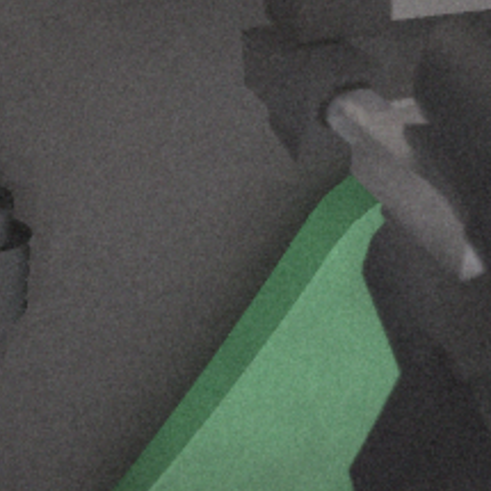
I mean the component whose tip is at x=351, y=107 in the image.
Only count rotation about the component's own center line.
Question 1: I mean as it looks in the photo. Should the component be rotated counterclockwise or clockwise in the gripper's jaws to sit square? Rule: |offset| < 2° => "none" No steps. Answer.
Clockwise
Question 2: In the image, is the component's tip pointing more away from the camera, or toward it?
Away
